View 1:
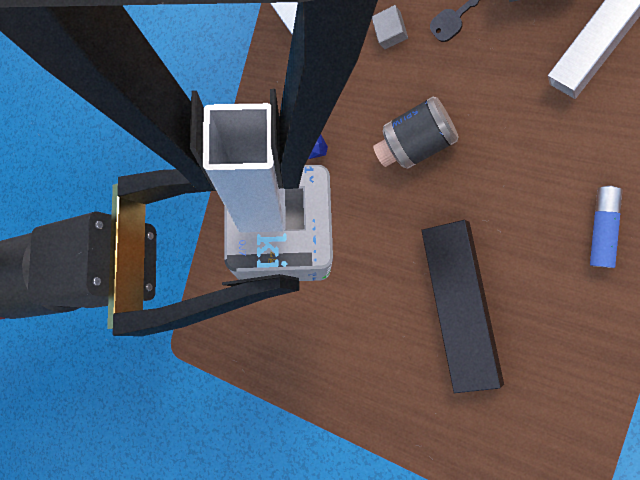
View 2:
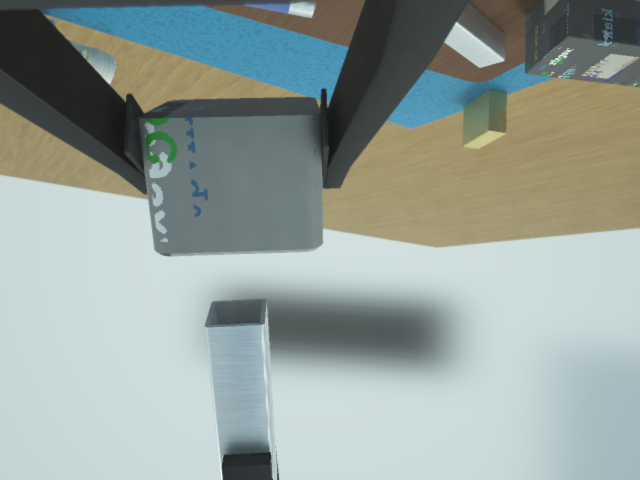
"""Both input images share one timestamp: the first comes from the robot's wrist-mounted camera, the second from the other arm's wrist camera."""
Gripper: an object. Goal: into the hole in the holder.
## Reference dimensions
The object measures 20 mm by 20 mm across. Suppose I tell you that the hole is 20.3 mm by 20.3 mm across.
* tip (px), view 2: [237, 312]
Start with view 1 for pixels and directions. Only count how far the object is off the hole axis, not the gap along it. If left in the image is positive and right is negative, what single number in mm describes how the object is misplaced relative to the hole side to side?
+7.2 mm
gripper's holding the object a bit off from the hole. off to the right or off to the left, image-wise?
to the left
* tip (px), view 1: [261, 208]
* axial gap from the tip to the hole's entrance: 28.9 mm
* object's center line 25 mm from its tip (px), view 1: [255, 191]
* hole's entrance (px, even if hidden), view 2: [256, 226]
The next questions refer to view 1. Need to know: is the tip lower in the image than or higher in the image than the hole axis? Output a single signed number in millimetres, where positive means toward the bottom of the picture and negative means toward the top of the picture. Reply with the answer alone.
+8.0
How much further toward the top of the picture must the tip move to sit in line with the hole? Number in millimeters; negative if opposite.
+8.0
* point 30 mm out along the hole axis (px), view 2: [260, 305]
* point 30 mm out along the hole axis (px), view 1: [278, 190]
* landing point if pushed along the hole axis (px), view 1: [267, 224]
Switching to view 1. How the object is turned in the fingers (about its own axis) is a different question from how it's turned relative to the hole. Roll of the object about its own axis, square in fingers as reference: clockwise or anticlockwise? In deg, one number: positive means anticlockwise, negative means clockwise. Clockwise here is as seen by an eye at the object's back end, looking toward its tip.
0
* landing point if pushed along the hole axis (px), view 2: [231, 234]
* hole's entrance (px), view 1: [282, 208]
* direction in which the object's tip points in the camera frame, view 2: [-0.02, -0.94, -0.34]
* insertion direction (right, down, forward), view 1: [-0.01, 0.21, 0.98]
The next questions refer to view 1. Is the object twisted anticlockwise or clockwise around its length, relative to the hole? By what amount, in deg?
0°
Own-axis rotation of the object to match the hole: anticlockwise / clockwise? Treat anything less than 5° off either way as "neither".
neither
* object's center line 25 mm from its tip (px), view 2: [242, 374]
